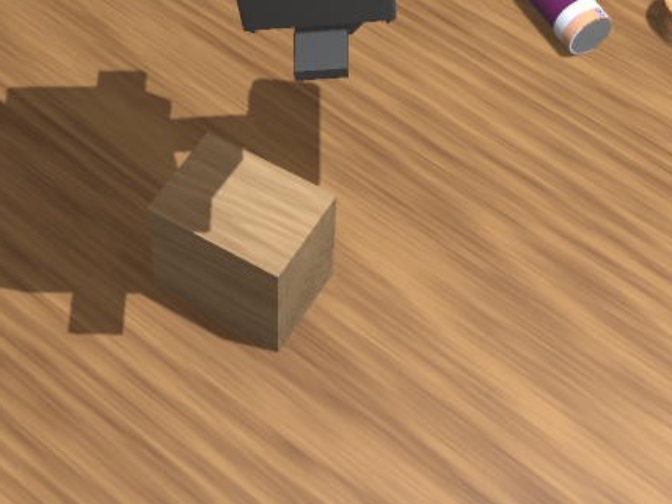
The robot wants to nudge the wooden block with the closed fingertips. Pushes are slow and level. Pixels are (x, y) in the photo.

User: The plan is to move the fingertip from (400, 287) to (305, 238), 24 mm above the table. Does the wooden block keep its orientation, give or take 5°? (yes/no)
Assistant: no
